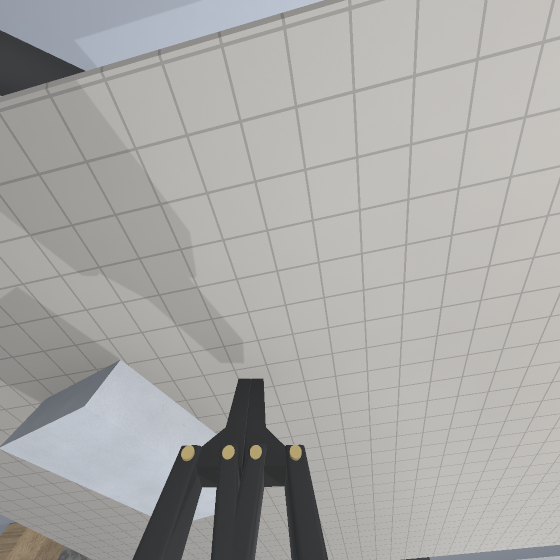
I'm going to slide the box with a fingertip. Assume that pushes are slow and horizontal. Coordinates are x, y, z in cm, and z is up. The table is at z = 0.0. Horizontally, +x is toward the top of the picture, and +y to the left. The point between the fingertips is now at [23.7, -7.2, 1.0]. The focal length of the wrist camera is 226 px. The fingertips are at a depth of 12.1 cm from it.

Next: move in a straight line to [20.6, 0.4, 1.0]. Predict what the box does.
It slides, and turns counterclockwise by about 25° (seen from above).
